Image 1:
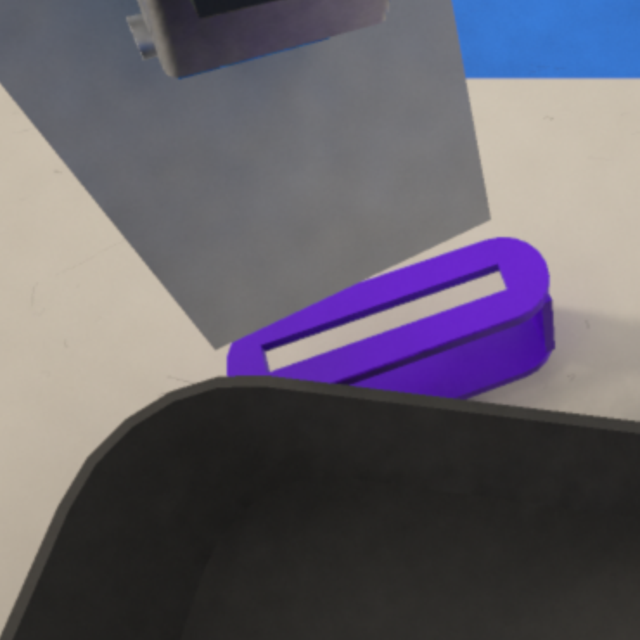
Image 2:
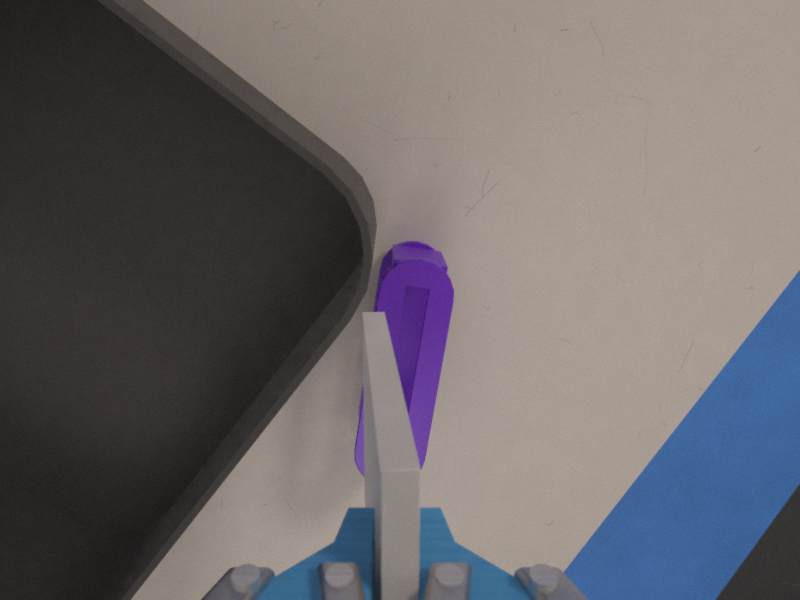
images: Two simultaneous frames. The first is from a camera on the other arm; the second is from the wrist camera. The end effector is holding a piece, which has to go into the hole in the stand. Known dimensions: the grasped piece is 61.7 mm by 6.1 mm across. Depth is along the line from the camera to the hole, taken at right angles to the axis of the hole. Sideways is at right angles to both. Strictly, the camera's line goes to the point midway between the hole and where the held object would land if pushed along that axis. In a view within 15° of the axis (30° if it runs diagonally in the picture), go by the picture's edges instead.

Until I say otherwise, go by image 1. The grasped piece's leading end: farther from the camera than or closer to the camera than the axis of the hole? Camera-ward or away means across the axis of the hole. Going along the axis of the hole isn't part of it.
closer
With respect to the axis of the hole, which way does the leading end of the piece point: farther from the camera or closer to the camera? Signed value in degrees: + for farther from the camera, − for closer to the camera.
-4
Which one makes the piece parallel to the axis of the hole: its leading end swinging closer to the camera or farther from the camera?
farther
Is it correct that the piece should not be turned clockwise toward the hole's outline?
No
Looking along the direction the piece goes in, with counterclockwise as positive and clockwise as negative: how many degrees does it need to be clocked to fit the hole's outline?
-9°
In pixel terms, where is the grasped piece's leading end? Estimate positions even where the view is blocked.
[353, 272]
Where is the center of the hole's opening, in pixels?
[385, 316]
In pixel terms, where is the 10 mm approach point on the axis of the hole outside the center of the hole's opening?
[377, 297]
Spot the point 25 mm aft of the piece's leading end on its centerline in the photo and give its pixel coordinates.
[319, 195]
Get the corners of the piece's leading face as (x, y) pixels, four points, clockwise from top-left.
[207, 328], [478, 201], [491, 220], [215, 351]
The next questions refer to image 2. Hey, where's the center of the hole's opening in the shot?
[403, 375]
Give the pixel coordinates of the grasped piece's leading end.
[374, 413]
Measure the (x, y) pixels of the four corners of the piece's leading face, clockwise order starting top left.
[362, 312], [384, 311], [385, 507], [364, 507]
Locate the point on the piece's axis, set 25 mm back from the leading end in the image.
[379, 456]
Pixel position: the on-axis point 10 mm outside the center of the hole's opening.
[404, 385]
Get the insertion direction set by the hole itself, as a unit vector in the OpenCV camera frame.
[-0.01, -0.25, 0.97]
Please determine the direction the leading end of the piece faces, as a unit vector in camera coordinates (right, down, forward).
[-0.08, -0.27, 0.96]
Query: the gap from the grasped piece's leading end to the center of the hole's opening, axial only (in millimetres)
39
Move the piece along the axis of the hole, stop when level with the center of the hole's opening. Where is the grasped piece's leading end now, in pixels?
[376, 367]
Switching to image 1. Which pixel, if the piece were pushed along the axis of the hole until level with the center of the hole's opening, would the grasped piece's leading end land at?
[390, 350]
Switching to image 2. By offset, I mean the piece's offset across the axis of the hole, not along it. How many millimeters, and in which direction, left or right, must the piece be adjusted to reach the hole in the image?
9 mm, right
